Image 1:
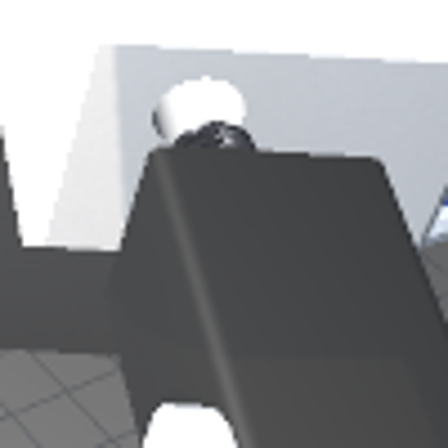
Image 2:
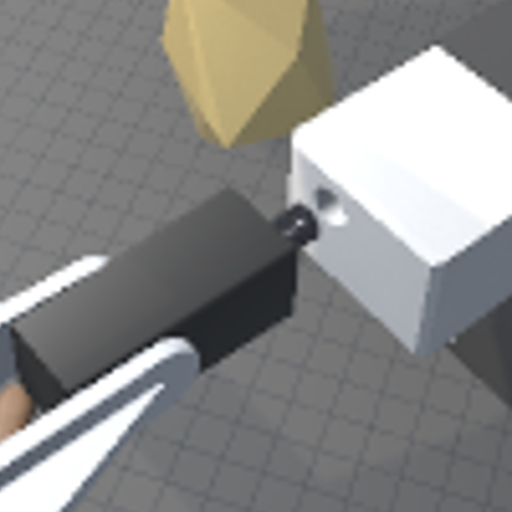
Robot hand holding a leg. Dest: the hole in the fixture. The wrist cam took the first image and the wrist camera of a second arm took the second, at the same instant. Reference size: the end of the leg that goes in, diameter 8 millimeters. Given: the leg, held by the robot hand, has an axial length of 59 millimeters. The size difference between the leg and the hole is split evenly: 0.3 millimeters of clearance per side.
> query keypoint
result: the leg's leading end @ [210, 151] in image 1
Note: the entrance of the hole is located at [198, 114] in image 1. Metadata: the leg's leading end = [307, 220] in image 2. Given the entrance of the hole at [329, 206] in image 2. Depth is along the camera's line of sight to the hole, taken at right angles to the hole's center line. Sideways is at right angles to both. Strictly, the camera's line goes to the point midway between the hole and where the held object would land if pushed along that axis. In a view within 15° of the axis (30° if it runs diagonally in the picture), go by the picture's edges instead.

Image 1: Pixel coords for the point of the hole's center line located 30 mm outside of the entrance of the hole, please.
[272, 343]

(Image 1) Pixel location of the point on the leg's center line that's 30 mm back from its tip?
[288, 393]

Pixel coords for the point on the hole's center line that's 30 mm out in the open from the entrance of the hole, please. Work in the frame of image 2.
[205, 285]

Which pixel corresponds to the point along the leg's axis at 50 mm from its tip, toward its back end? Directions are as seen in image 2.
[88, 360]

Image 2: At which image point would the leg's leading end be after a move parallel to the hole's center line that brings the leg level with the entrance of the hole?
[329, 206]

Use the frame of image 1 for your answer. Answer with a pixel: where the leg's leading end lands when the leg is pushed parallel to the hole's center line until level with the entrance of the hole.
[198, 114]
